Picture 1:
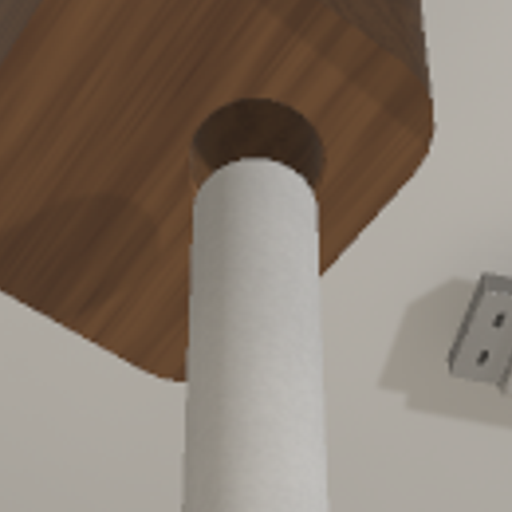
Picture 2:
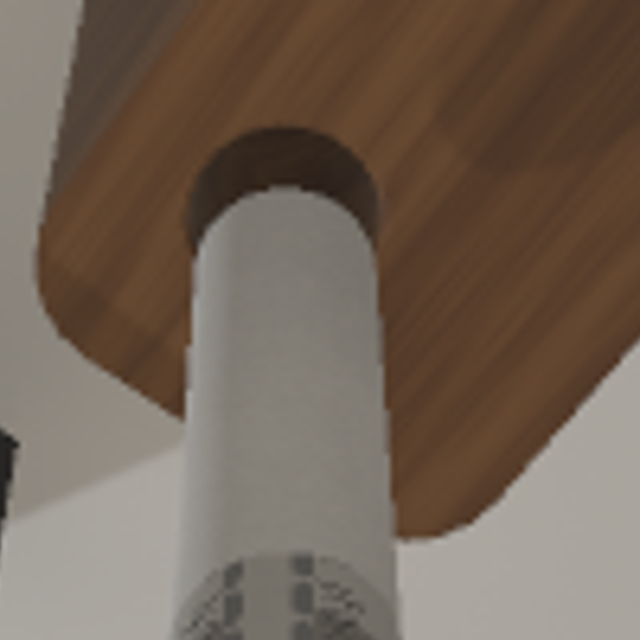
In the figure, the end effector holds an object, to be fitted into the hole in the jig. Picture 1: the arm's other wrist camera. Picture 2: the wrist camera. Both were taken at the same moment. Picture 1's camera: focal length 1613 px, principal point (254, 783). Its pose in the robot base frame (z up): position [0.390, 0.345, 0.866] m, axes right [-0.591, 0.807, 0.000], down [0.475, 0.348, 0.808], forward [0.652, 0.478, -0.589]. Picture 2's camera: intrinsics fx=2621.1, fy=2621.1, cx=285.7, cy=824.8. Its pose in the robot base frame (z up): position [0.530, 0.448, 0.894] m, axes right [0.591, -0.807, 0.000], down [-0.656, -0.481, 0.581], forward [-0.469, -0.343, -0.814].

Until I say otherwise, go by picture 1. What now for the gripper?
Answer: It's lined up and straight, so push it straight in.
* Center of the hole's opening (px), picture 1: (255, 163)
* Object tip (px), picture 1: (255, 208)
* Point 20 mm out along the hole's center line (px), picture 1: (255, 282)
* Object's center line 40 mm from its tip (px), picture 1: (255, 483)
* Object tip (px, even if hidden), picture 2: (285, 269)
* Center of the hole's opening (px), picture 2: (285, 221)
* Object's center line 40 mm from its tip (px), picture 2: (285, 549)
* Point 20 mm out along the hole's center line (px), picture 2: (285, 339)
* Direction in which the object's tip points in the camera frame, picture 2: [0.00, -0.58, 0.82]
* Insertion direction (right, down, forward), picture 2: [0.00, -0.58, 0.81]
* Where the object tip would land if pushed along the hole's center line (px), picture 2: (285, 223)
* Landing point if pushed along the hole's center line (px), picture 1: (255, 162)
